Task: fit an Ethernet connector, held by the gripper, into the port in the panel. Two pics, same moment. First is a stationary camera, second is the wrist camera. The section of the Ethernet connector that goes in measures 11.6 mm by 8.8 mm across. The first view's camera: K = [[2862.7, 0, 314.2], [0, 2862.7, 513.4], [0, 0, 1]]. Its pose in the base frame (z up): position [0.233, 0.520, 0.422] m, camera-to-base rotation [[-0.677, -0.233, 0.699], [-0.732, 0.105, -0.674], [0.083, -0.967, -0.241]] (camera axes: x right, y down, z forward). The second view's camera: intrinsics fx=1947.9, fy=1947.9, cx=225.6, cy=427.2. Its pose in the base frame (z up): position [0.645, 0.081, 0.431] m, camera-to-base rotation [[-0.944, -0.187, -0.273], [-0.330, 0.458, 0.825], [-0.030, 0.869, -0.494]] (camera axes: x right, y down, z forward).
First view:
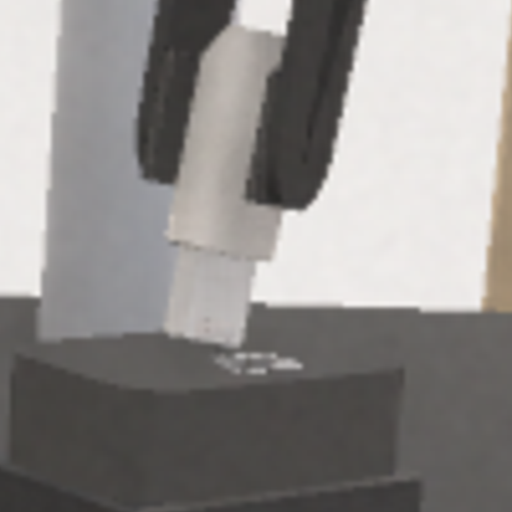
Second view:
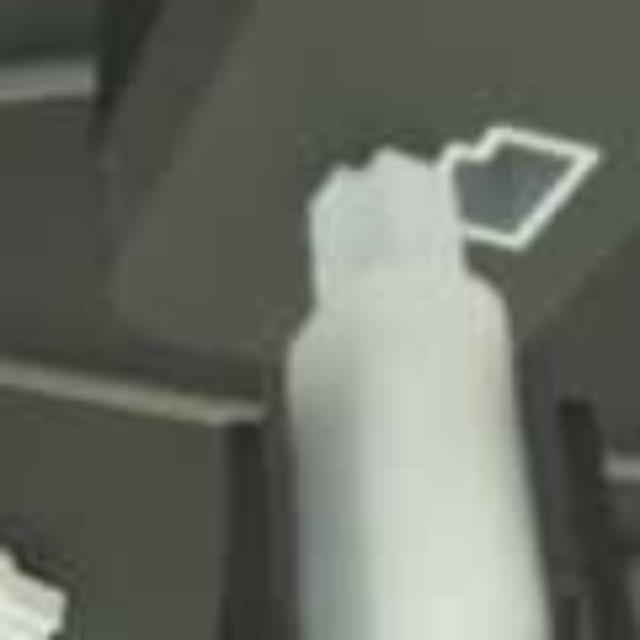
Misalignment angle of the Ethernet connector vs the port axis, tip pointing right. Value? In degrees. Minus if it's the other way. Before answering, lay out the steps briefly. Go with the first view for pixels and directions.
Tip at [201, 339]
50 mm back along its center line: [260, 46]
If it were straight, that would be at [224, 42]
The difference has a component of 36.1 px right
At about 6.03 px/mm, that's 36.1 / 6.03 = 6.0 mm
Its tail end leans asin(6.0 / 50) = 7° that way, so its tip points left
Answer: -7

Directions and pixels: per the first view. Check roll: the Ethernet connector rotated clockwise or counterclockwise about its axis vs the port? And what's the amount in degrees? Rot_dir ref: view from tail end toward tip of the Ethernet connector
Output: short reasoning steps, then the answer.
Across its tip, its midline runs from [173, 335] to [229, 344]
Matched to the port, that would run from [176, 336] to [226, 343]
So it's rolled about 8° clockwise
Answer: Clockwise, 8°

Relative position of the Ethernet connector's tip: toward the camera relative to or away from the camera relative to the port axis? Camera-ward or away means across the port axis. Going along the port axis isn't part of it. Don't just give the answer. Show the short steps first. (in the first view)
The first view: tip at [201, 339], port at [255, 363]
The second view: tip at [381, 205], port at [508, 189]
Let g be the gap along the axis, d the offset away from the first view's camera, and s the offset to the right in the first view
s ≈ -9.3 mm
In the first view it looks 3.3 mm out along the axis: 0.98 g + 0.19 d = 3.3
In the second view it looks 0.6 mm out along the axis: 0.8 g - 0.56 d - 0.2 s = 0.6
Solving: g = 2.3 mm, d = 5.5 mm
Answer: Away

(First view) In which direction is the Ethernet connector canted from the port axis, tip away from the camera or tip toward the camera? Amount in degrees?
Toward, 7°

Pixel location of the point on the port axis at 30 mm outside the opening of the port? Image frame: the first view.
[269, 185]

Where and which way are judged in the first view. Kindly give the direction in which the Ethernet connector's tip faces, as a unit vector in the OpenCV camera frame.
[-0.20, 0.97, 0.11]

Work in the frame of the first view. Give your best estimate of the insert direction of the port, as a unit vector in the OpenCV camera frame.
[-0.08, 0.97, 0.24]

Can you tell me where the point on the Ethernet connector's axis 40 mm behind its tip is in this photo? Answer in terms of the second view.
[418, 596]

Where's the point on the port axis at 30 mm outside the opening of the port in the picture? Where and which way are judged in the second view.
[524, 500]

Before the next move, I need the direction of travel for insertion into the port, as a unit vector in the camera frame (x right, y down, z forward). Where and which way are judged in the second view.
[0.03, -0.87, 0.49]

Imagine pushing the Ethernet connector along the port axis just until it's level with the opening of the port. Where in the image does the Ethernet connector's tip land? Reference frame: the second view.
[381, 183]

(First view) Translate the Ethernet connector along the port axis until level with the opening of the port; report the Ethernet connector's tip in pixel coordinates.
[200, 353]
